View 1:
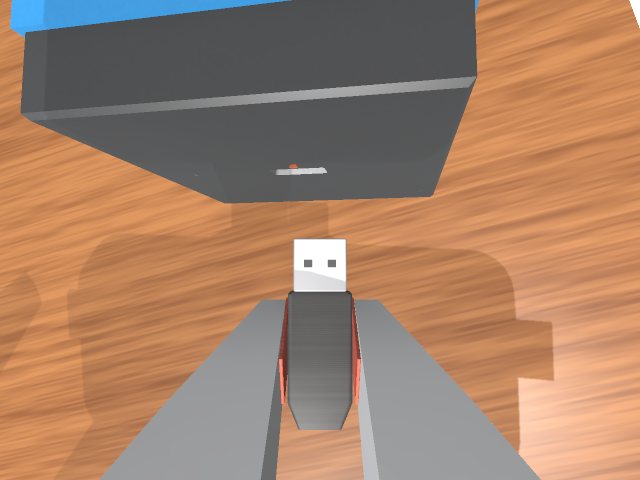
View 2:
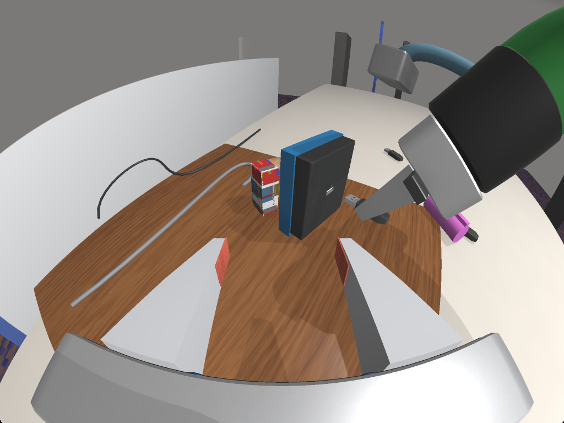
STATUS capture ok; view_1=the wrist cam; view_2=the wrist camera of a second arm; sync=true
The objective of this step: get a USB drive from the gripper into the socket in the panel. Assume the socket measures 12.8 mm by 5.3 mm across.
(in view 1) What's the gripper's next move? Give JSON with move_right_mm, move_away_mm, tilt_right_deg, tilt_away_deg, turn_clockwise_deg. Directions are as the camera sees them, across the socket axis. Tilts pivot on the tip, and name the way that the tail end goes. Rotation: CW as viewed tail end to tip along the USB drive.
{"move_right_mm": -4.9, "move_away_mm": -0.4, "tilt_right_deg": 0, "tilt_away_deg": 0, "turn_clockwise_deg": -11}
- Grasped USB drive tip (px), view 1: x=319, y=239
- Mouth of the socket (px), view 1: x=299, y=171
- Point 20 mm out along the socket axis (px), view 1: x=298, y=256
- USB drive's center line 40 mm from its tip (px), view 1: x=319, y=416
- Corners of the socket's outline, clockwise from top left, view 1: x=269, y=170, x=324, y=167, x=327, y=173, x=276, y=175
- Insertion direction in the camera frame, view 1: [0.00, -1.00, 0.09]
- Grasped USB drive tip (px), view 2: x=347, y=197
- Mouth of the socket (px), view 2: x=330, y=190
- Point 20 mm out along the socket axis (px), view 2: x=348, y=200
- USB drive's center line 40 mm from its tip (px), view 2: x=385, y=218
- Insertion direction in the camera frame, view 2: [-0.72, -0.47, 0.51]
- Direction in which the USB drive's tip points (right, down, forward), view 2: [-0.72, -0.47, 0.51]
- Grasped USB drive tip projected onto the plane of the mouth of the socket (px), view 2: x=332, y=189
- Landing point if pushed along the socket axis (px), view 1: x=319, y=172
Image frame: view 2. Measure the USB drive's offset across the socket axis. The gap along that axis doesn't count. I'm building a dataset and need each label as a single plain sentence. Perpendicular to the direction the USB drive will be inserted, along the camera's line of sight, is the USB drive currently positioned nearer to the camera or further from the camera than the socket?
It is positioned further from the camera.
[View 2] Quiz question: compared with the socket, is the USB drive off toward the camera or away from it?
Away from it
